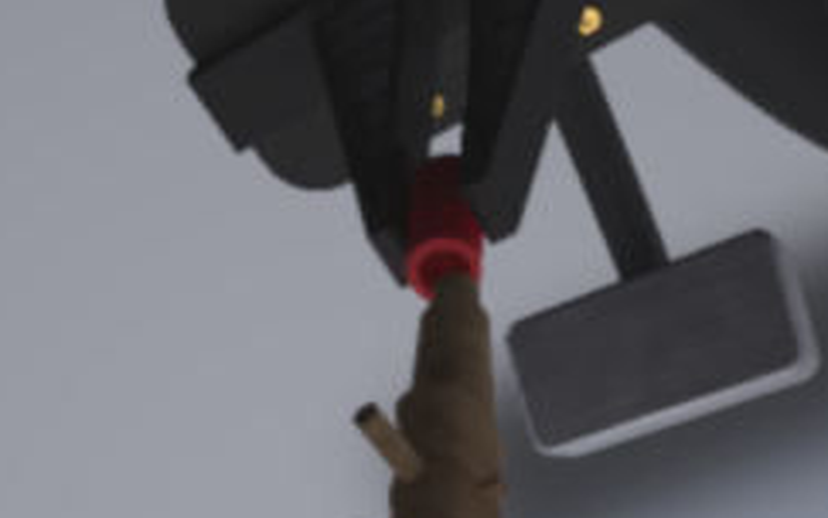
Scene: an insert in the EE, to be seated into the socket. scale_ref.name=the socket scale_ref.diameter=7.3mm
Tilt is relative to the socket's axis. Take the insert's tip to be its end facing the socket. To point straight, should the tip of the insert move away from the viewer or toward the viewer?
away

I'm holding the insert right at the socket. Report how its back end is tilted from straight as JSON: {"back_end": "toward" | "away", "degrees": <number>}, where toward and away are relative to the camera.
{"back_end": "away", "degrees": 7}

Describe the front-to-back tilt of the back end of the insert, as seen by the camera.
Leaning away from the camera

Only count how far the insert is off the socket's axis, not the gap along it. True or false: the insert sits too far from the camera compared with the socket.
False

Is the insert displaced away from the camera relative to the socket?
No

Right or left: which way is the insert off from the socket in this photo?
It's off to the right.

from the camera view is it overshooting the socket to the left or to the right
to the right
